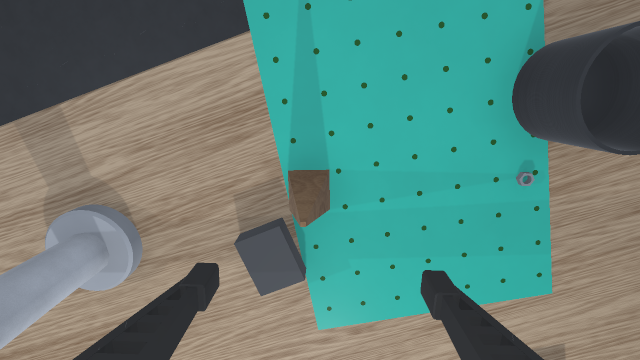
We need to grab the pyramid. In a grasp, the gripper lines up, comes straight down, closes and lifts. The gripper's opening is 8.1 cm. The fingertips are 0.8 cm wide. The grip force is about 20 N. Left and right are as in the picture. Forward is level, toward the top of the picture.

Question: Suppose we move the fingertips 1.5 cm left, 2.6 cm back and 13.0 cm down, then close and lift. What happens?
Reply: It's held firmly, and lifts cleanly.

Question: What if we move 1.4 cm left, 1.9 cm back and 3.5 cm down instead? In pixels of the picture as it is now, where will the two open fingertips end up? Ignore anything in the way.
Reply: (216, 272) and (372, 277)

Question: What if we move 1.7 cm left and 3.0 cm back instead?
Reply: (184, 337) and (374, 344)

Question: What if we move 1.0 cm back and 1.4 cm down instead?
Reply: (230, 279) and (410, 285)
